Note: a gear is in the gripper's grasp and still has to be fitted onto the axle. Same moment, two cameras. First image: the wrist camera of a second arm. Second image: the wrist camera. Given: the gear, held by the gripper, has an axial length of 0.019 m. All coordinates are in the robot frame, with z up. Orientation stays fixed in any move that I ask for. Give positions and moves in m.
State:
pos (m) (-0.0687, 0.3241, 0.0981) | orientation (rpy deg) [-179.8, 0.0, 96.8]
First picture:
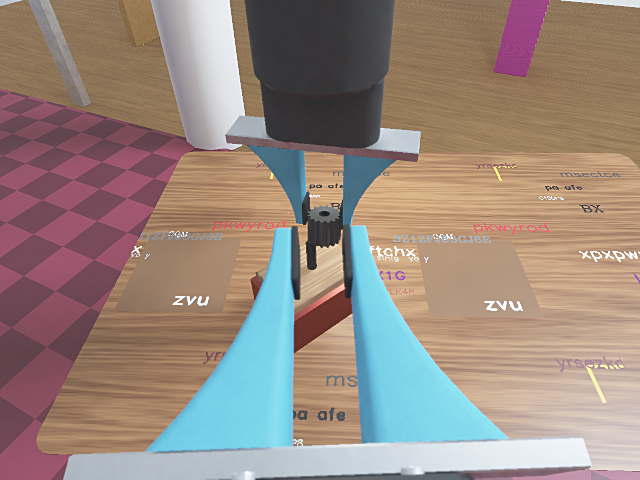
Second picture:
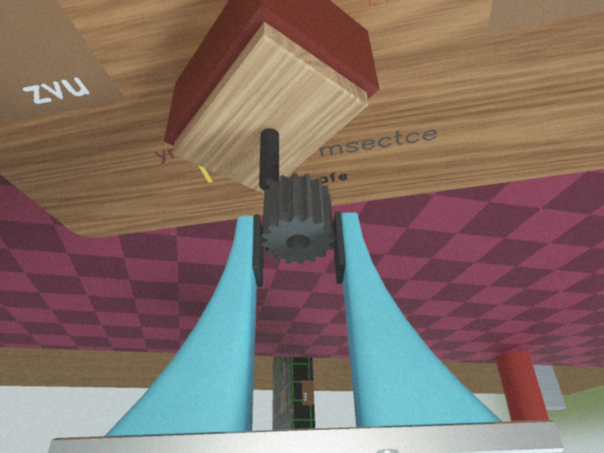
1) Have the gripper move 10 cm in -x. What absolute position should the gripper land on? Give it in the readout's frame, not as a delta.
(-0.1687, 0.3241, 0.0981)
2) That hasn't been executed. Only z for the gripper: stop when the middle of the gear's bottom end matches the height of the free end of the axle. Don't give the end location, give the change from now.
(0.0000, 0.0000, -0.0041)
